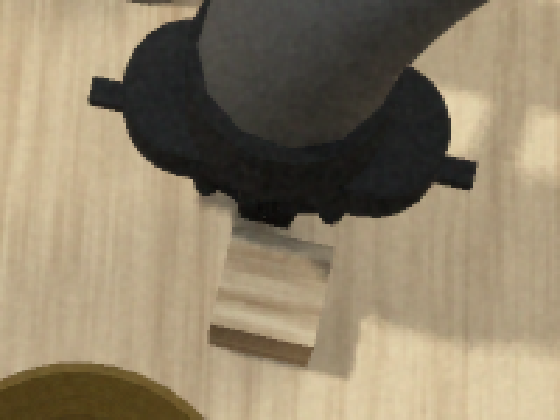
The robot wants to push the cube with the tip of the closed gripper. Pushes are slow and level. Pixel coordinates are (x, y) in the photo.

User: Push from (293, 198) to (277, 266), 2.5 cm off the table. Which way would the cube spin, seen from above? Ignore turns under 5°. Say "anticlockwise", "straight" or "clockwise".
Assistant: straight
